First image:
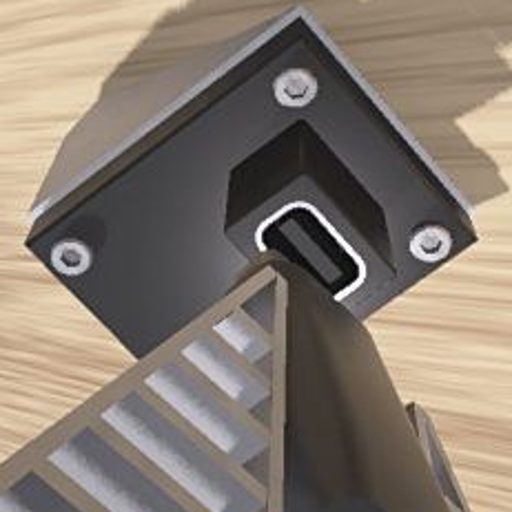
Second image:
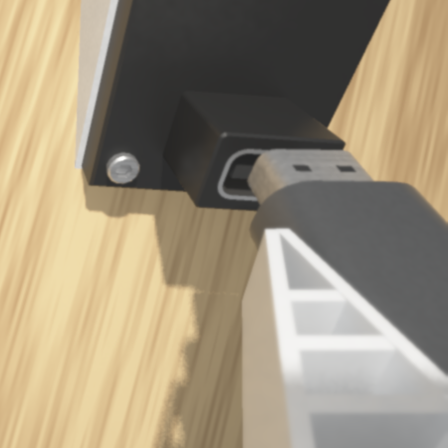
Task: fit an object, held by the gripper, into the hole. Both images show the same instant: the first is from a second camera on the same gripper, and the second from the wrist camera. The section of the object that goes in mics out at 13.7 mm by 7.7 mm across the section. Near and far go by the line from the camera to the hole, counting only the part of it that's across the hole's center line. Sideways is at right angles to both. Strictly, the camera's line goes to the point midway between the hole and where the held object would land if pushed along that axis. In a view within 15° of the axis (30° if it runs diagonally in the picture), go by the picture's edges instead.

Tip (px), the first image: (284,296)
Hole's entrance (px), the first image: (310,254)
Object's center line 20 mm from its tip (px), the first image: (310,382)
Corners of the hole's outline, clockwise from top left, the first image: (253,234), (301,199), (367,273), (320,306)
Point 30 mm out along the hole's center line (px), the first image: (320,407)
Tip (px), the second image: (297,168)
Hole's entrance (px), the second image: (268,176)
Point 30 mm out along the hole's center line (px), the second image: (400,315)
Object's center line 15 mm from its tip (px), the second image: (351,245)
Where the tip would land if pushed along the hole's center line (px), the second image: (279,151)
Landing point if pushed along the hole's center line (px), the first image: (283,273)
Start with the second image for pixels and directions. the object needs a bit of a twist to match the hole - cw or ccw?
cw
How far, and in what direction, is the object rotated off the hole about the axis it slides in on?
4 degrees counterclockwise
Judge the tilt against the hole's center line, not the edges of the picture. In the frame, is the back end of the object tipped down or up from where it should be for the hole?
down
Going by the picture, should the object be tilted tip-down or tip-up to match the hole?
tip-down
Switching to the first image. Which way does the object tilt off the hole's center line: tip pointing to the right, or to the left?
Left
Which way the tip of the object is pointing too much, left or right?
It points too much to the left.
